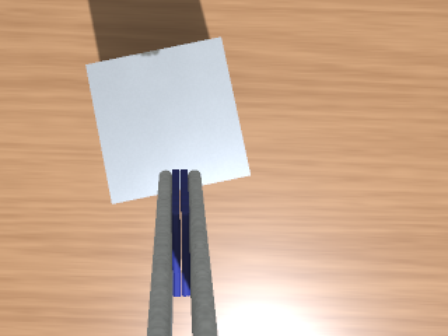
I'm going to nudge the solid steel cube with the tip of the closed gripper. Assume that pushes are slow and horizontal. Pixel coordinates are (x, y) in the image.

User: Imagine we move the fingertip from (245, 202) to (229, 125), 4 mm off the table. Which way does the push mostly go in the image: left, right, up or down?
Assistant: up

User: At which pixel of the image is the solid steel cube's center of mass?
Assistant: (168, 111)

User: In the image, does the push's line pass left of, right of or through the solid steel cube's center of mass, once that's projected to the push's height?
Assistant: Right of it

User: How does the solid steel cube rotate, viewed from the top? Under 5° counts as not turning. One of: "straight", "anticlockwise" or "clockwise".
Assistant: anticlockwise
